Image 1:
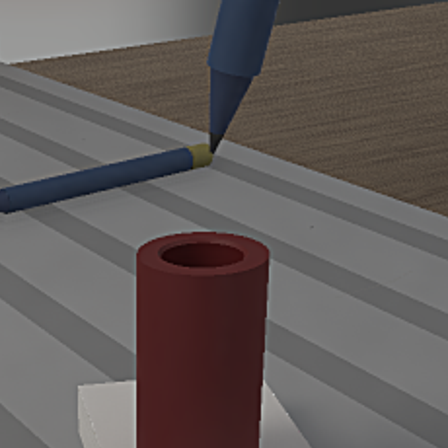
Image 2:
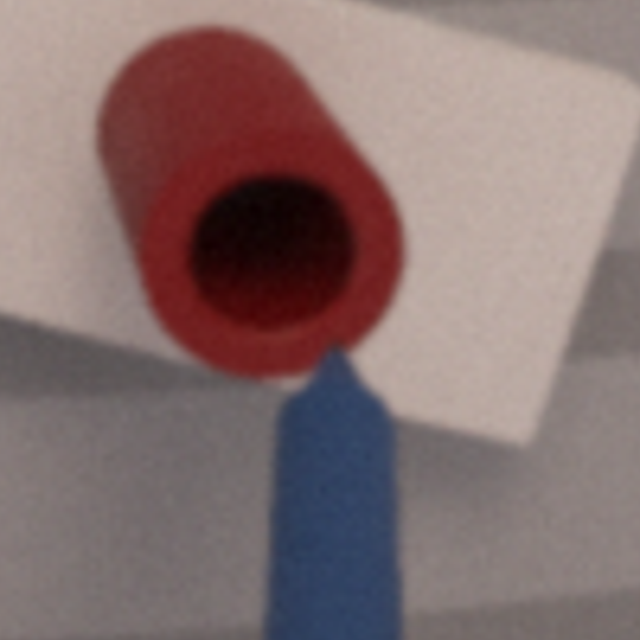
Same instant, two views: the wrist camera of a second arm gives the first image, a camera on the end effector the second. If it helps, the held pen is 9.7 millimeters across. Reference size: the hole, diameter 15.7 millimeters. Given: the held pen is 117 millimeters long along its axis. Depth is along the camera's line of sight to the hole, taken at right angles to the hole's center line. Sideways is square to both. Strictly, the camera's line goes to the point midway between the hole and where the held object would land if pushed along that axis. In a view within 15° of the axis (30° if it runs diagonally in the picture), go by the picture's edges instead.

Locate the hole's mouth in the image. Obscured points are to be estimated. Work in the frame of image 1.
x=202, y=252
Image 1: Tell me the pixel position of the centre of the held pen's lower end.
x=211, y=152
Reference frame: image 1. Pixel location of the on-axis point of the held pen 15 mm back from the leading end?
x=232, y=71
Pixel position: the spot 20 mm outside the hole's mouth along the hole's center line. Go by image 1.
x=205, y=147
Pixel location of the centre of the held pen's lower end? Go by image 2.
x=336, y=345
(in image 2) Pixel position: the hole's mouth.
x=273, y=256
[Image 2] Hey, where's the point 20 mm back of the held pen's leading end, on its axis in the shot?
x=335, y=455
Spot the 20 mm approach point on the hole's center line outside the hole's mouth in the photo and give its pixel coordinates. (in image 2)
x=308, y=321
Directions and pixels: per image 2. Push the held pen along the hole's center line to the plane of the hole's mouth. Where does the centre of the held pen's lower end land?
x=302, y=285
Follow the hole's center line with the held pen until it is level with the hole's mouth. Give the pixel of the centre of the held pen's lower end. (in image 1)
x=209, y=245
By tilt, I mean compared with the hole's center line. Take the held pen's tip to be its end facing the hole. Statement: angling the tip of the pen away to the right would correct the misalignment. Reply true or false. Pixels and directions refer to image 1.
true
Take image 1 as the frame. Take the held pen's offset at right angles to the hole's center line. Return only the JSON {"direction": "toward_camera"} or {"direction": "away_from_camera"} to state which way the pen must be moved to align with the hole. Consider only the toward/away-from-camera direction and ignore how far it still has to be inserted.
{"direction": "toward_camera"}
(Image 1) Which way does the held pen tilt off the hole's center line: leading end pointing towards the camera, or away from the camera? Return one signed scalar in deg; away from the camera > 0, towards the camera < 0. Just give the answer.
4.3
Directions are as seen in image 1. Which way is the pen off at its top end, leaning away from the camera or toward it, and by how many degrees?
Toward the camera, 4.3°
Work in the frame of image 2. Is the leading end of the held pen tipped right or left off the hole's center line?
right
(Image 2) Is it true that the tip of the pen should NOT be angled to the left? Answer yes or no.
no
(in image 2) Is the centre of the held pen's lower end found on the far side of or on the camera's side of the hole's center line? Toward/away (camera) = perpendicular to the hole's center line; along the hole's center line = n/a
far side
